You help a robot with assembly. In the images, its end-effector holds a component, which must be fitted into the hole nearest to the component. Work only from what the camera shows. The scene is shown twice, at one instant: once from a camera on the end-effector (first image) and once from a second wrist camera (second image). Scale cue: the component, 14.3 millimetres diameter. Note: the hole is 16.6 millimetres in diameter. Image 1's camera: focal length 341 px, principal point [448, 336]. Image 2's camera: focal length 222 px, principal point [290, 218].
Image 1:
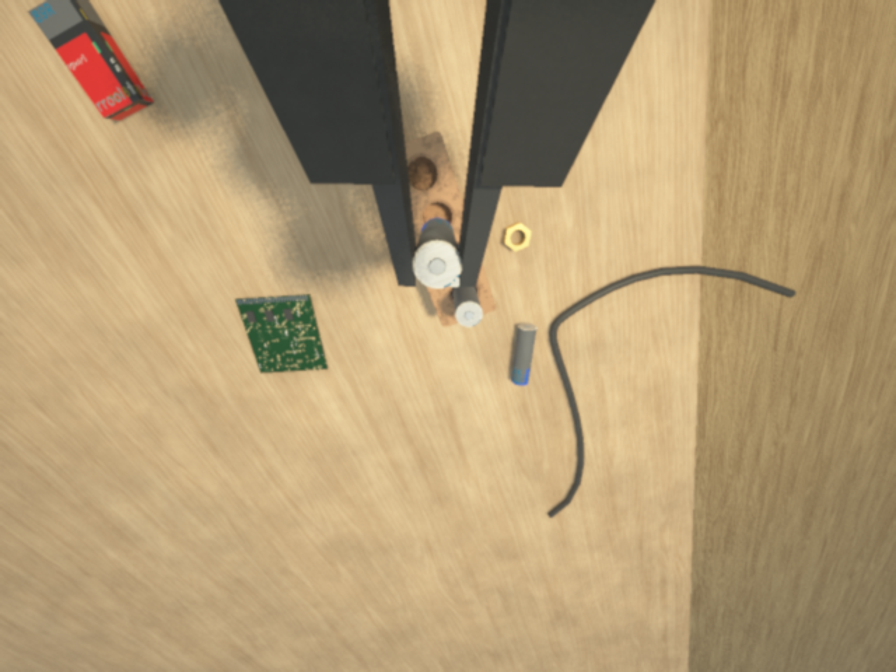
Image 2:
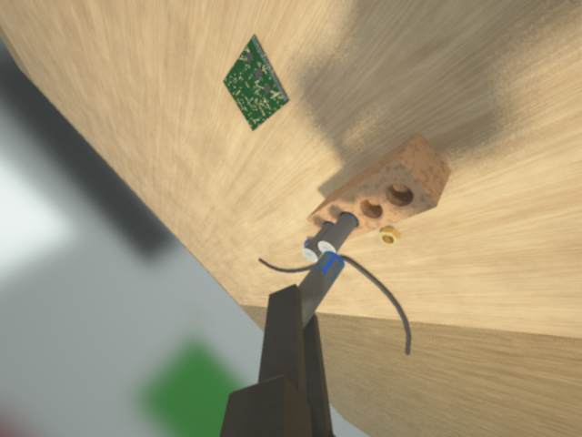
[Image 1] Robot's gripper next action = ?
It's lined up and straight, so guide it straight in.

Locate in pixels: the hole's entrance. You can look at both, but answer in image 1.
[437, 217]

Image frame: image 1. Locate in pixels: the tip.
[437, 235]

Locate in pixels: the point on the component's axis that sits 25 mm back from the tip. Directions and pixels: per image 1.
[437, 247]

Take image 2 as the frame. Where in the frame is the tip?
[334, 259]

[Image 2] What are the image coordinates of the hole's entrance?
[370, 210]

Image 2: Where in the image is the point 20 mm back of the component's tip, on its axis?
[316, 284]

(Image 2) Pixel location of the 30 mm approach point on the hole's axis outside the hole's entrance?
[351, 236]

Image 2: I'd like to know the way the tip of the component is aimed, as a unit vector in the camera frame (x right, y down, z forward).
[0.60, -0.58, 0.55]

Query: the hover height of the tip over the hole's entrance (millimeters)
51.5

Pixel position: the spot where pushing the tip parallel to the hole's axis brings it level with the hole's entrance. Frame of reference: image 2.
[369, 210]

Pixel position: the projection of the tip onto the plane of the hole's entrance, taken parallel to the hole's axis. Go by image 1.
[437, 219]
